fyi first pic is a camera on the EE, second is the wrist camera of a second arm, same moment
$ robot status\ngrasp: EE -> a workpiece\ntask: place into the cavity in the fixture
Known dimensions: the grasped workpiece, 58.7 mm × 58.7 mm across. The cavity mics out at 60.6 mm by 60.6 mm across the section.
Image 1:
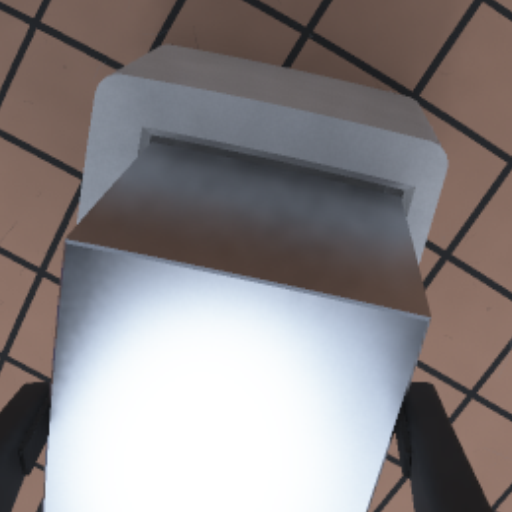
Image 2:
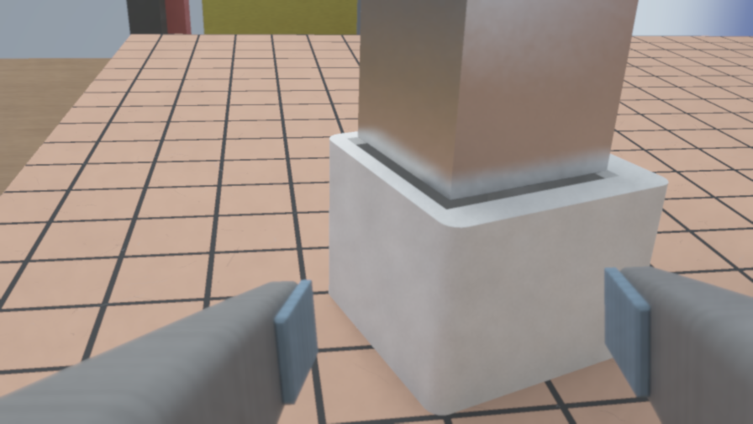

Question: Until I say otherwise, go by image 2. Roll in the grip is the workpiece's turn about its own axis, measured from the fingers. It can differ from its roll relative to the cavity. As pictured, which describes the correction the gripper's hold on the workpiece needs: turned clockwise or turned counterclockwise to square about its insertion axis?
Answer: It needs to be turned counterclockwise.
